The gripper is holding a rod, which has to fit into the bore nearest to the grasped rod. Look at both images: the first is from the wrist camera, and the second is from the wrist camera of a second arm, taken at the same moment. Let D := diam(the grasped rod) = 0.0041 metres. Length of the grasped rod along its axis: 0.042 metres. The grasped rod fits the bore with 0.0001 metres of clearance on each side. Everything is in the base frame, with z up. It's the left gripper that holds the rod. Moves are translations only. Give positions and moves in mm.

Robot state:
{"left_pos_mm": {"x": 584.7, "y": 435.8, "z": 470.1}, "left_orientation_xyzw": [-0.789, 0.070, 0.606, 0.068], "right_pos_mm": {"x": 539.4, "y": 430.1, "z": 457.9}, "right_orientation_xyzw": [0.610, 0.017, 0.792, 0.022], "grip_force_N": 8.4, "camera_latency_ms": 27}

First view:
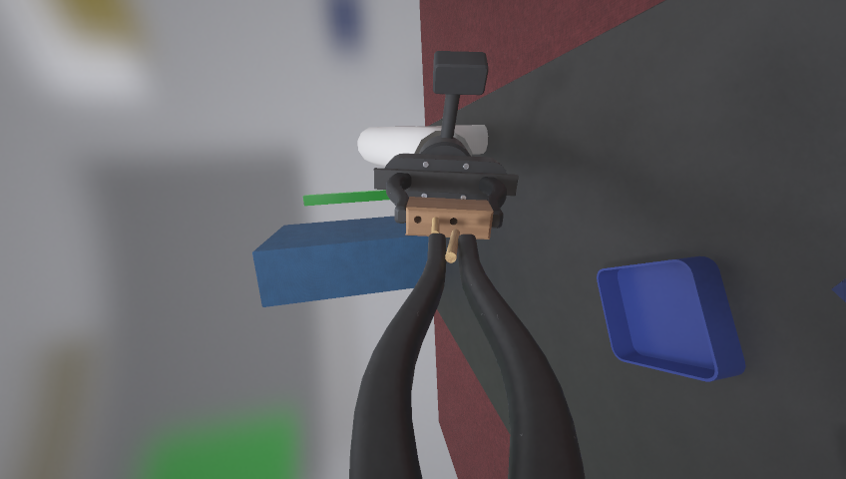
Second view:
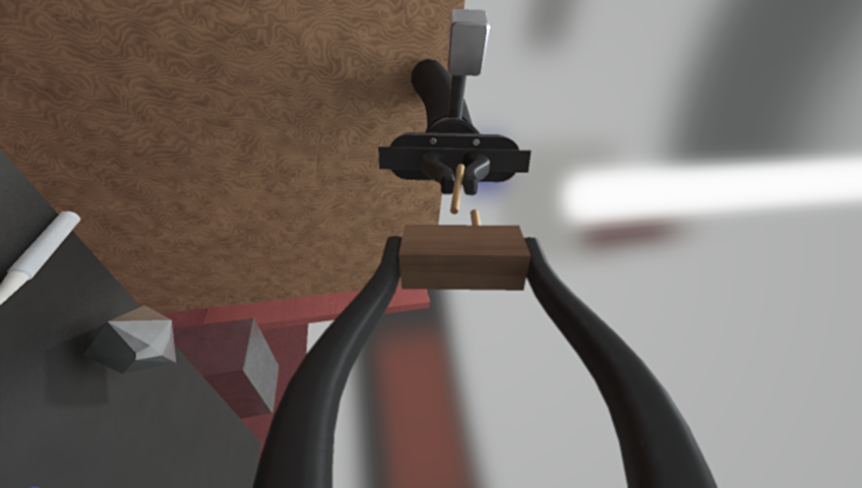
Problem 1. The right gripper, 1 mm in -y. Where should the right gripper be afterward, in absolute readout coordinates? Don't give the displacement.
{"x": 539.4, "y": 429.1, "z": 457.9}
